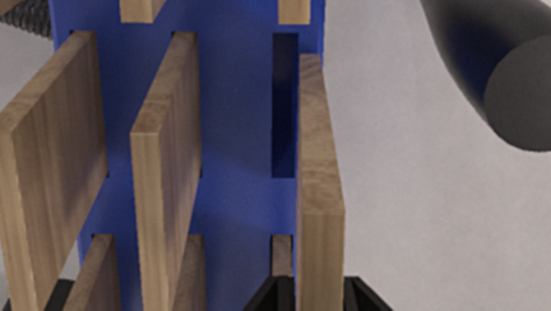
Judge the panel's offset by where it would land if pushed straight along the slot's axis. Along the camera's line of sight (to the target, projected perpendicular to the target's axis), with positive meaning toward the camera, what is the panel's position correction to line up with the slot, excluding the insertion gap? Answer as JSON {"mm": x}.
{"mm": 5}
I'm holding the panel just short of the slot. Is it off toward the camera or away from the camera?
It's off away from the camera.
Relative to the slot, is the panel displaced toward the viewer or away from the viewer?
Away from the viewer
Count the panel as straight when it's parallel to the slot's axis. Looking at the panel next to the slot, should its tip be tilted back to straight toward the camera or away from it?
Its tip should be tilted back toward the camera.
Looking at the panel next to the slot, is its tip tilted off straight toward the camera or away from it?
Its tip is tilted off away from the camera.
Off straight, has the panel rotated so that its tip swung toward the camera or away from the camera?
Away from the camera
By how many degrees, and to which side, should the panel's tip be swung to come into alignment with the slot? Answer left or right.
1.7 degrees, left
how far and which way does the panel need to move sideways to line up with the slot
6 mm left
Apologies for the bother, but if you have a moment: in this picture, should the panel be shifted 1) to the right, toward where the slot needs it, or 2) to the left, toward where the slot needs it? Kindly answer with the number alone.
2
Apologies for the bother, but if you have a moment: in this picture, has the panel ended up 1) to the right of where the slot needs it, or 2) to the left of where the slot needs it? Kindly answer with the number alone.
1
